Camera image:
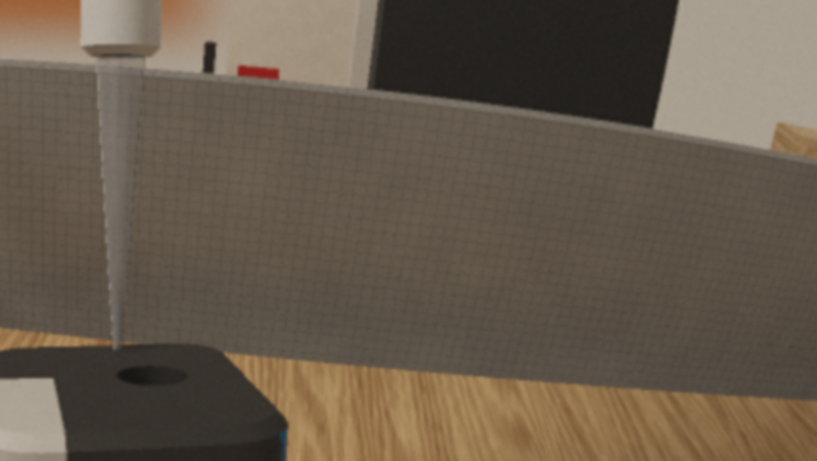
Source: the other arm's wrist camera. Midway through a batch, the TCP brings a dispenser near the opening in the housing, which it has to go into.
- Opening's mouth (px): (152, 375)
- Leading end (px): (118, 348)
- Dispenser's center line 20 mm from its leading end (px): (119, 175)
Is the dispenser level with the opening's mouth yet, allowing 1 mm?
Yes
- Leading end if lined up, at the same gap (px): (152, 374)
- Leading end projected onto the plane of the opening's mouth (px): (118, 350)
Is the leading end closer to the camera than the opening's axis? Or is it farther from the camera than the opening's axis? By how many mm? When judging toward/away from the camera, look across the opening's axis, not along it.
10.5 mm farther
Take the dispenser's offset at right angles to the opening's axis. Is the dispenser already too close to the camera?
No
